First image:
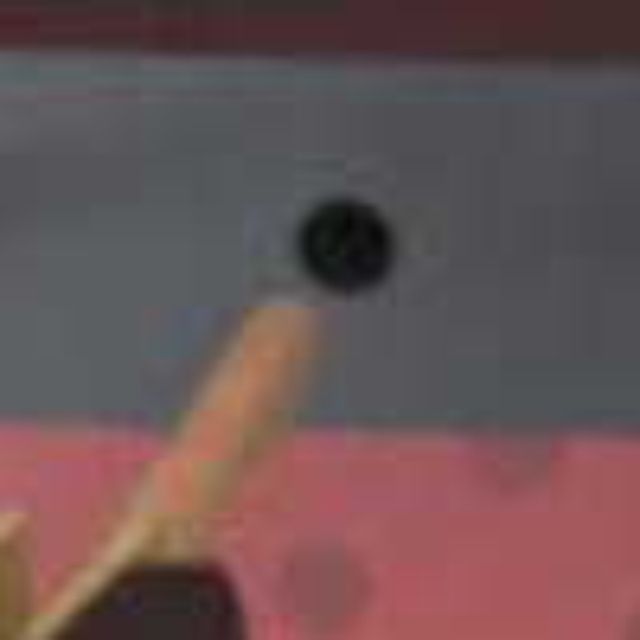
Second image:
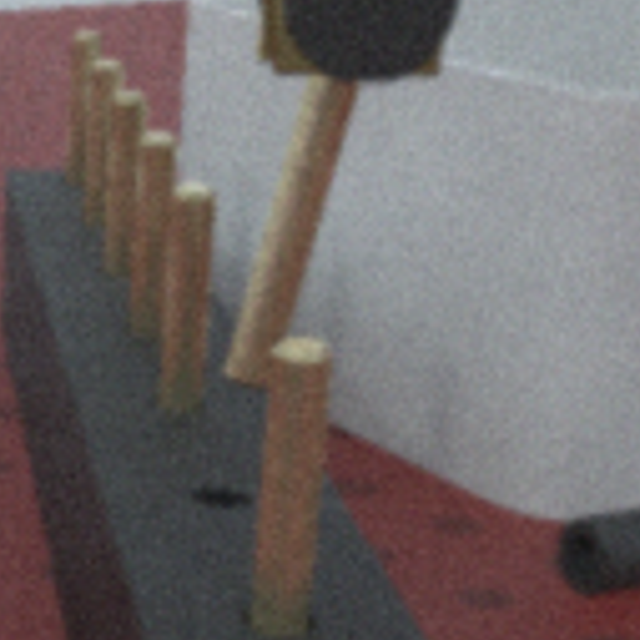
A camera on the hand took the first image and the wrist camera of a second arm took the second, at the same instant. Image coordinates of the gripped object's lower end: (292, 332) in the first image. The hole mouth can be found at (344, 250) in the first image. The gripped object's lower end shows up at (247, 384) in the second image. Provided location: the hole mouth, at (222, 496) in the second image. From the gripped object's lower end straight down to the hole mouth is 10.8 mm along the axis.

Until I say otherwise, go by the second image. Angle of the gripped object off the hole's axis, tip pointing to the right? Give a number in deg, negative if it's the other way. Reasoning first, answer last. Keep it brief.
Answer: Tip at (247, 384)
20 mm back along its center line: (308, 170)
If it were straight, that would be at (265, 164)
The difference has a component of 43.7 px to the right
At about 11.49 px/mm, that's 43.7 / 11.49 = 3.8 mm
Its back end leans asin(3.8 / 20) = 11° that way, so its tip points to the left
=> -11
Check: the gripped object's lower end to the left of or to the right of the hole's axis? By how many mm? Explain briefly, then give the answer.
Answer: Tip at (247, 384), hole at (222, 496)
Gap along the axis ≈ 10.8 mm
Pushed straight in, it lands at (238, 496)
Its miss has a component of 15.3 px to the right
Scale that way ≈ 10.77 px/mm
Offset = 15.3 / 10.77 = 1.4 mm
=> Right, 1.4 mm
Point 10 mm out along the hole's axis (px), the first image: (295, 302)
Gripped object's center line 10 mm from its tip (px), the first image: (233, 427)
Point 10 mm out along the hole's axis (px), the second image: (230, 393)
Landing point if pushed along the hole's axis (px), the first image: (345, 274)
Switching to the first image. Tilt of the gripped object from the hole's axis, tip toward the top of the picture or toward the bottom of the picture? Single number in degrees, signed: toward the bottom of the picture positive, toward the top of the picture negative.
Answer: -11
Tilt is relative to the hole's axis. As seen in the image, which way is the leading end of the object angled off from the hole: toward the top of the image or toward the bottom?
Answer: top
